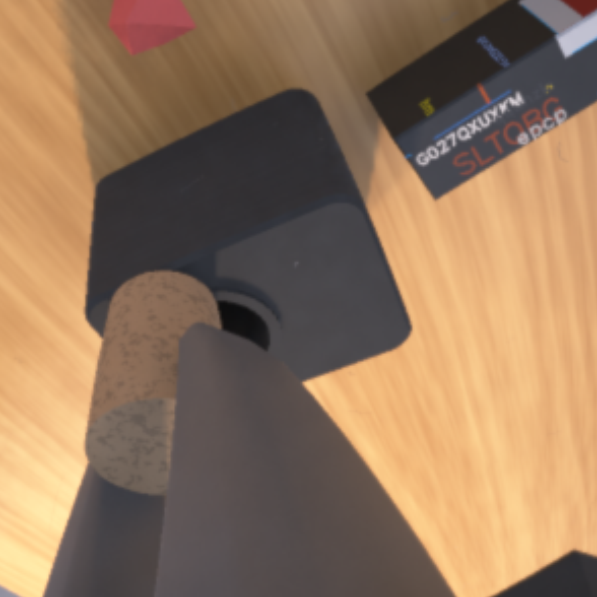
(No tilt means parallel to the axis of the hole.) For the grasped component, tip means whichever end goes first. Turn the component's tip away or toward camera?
toward
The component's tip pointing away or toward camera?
away
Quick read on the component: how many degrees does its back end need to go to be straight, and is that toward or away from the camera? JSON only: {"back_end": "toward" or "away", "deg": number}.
{"back_end": "away", "deg": 3}
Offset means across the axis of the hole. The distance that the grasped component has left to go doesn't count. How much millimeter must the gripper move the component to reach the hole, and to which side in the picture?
10.1 mm to the right
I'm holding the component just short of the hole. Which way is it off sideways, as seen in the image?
Left.
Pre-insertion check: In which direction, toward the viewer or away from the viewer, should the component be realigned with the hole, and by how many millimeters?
Away from the viewer, 10.8 mm
